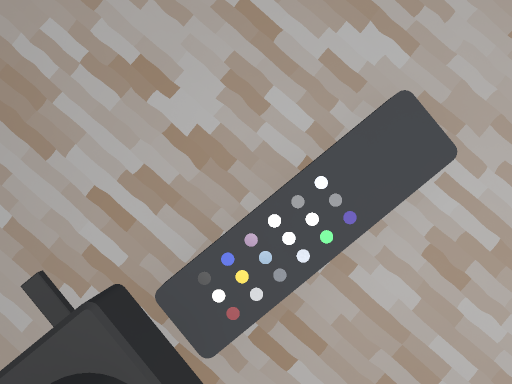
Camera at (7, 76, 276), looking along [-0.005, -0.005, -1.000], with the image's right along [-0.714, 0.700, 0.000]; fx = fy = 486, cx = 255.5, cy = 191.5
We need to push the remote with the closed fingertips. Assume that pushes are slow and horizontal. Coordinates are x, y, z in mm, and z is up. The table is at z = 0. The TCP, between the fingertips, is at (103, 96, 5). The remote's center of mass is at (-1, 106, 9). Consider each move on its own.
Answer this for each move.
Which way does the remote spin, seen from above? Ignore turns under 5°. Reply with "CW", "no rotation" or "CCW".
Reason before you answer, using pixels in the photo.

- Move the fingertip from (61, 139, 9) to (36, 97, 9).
Center of mass: (304, 223)
Path: (264, 346) to (244, 260)
Looking along the push, its line passes 37 mm left of the center of mass.
Pushing on the left turns it clockwise.
Answer: CW

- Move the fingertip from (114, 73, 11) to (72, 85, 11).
Center of mass: (304, 223)
Path: (110, 328) to (182, 289)
The line of the push goes through the center of mass.
That leaves almost no lever to turn it.
Answer: no rotation

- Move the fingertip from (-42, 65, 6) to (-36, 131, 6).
Center of mass: (304, 223)
Path: (304, 119) to (379, 211)
Looking along the push, its line passes 37 mm left of the center of mass.
Pushing on the left turns it clockwise.
Answer: CW

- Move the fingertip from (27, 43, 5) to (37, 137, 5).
Center of mass: (304, 223)
Path: (187, 177) to (293, 311)
Looking along the push, its line passes 35 mm right of the center of mass.
Pushing on the right turns it counterclockwise.
Answer: CCW

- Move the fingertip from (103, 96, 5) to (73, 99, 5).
Center of mass: (304, 223)
Path: (158, 341) to (200, 307)
The line of the push goes through the center of mass.
That leaves almost no lever to turn it.
Answer: no rotation

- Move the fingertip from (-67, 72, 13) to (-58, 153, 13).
Center of mass: (304, 223)
Path: (347, 93) to (440, 212)
Looking along the push, its line passes 61 mm left of the center of mass.
Pushing on the left turns it clockwise.
Answer: CW
